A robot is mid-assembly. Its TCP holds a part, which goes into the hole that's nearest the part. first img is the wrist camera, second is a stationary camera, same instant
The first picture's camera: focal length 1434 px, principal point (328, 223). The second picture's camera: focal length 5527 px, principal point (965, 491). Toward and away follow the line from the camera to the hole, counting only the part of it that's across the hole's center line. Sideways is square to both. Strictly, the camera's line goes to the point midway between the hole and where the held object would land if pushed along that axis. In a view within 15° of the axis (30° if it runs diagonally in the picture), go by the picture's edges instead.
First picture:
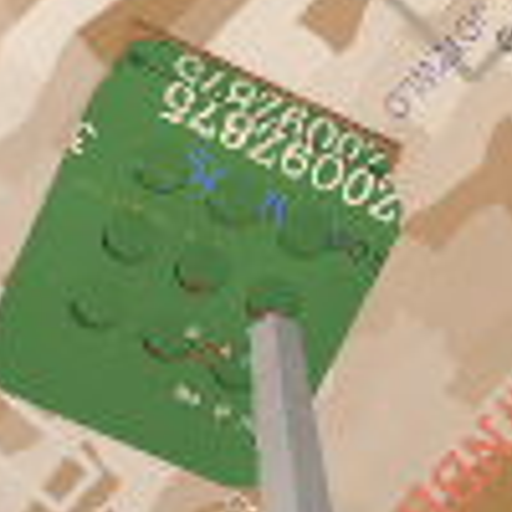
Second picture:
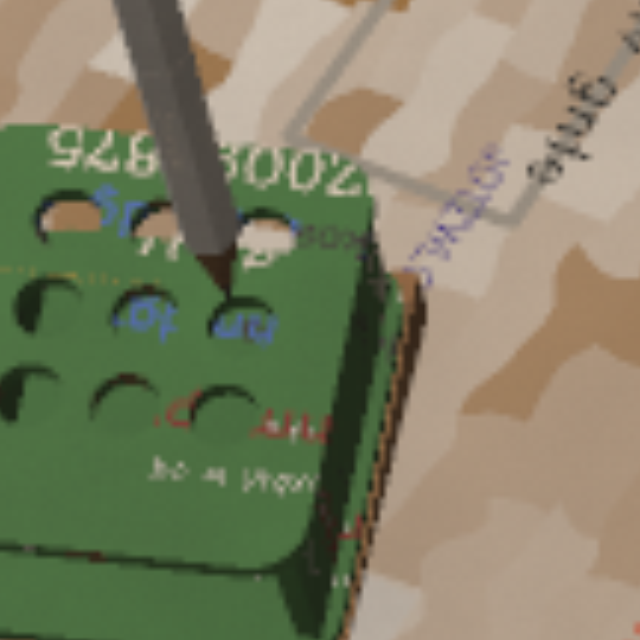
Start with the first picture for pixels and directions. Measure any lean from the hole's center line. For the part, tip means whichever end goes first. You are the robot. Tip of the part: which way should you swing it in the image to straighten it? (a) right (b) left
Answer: a
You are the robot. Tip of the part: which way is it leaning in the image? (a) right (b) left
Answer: b
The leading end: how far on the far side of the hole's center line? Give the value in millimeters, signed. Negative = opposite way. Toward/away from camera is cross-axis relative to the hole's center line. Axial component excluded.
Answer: -1
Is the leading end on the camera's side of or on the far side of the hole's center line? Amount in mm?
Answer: camera's side, 1 mm
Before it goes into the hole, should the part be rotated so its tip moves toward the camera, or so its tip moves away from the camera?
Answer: It should be rotated so its tip moves toward the camera.
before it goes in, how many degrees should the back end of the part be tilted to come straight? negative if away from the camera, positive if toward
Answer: -3.4°
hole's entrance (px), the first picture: (272, 301)
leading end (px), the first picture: (270, 310)
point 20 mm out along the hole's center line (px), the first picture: (273, 346)
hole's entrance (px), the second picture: (241, 326)
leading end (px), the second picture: (228, 295)
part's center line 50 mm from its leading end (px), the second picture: (163, 65)
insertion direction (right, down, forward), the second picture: [0.04, 0.42, 0.91]
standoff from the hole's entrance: 7 mm
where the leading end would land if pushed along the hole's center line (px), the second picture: (237, 321)
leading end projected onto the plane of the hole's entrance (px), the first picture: (270, 296)
